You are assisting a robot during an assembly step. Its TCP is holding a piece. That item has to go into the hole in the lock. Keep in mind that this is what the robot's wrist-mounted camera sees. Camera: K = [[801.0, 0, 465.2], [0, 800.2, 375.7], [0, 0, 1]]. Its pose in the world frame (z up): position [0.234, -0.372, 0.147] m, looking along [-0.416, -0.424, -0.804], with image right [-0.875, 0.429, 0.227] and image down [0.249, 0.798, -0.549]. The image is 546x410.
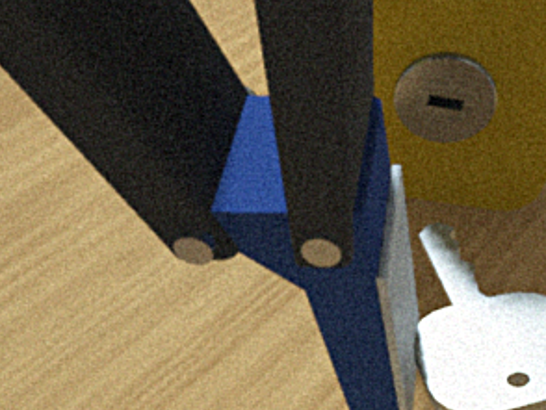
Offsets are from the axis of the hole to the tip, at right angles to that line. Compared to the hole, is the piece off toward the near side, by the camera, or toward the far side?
Toward the far side, 1.2 mm.
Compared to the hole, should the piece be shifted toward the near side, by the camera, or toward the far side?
Toward the near side, 1.2 mm.
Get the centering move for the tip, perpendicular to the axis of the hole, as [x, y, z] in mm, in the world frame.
[-2.5, 1.1, 1.8]
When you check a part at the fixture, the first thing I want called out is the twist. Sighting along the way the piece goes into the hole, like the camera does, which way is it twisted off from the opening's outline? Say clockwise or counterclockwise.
counterclockwise
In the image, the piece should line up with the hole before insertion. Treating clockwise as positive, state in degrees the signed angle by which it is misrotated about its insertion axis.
-15°
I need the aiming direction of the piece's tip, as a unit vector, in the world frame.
[-0.20, -0.93, -0.29]
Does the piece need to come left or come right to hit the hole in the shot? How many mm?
Right, 3.0 mm
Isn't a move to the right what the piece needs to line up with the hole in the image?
Yes
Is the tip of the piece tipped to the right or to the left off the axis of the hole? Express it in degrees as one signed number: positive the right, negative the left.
-15
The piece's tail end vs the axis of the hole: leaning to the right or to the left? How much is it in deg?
15 deg right
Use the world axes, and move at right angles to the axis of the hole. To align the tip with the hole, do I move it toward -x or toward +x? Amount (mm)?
2.5 mm -x
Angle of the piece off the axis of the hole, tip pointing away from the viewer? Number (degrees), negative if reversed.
15
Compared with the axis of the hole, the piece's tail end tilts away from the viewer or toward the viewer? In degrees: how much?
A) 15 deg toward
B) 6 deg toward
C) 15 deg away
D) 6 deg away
A
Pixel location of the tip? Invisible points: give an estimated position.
(434, 228)
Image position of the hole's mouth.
(445, 102)
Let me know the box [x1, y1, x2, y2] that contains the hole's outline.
[426, 94, 464, 111]
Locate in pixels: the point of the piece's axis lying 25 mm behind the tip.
(470, 297)
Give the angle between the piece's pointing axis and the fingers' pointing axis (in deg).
78
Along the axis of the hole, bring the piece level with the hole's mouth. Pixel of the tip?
(432, 107)
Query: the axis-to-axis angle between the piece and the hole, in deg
21
